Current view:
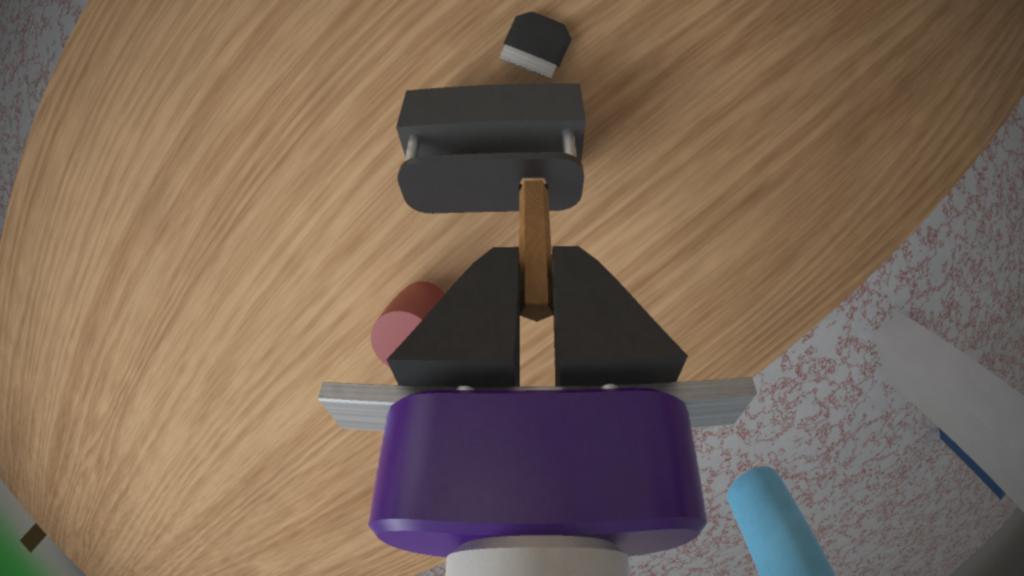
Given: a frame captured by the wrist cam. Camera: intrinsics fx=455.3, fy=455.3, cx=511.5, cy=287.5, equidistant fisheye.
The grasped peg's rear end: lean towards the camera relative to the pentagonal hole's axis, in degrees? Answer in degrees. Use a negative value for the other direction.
8.3
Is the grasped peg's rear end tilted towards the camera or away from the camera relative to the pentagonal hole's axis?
towards
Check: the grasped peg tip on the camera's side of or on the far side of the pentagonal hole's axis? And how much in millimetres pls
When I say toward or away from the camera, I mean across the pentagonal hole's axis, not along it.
far side, 0.1 mm
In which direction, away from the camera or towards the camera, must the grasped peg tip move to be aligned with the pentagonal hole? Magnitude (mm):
towards, 0.1 mm
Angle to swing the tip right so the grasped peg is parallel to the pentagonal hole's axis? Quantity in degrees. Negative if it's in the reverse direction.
0.3
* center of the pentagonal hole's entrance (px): [533, 185]
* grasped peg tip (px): [533, 189]
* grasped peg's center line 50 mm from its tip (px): [536, 290]
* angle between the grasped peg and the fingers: 6.4°
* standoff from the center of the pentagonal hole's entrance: 2.0 mm
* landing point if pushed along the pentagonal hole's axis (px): [533, 185]
